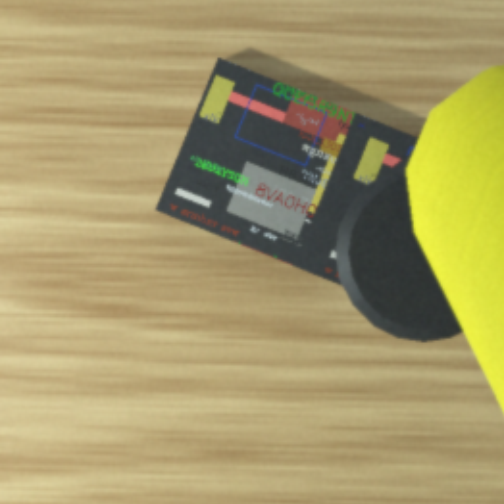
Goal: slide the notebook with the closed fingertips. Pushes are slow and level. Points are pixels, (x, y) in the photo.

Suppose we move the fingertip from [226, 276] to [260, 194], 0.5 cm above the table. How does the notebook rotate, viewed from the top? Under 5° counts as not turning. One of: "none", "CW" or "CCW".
CW
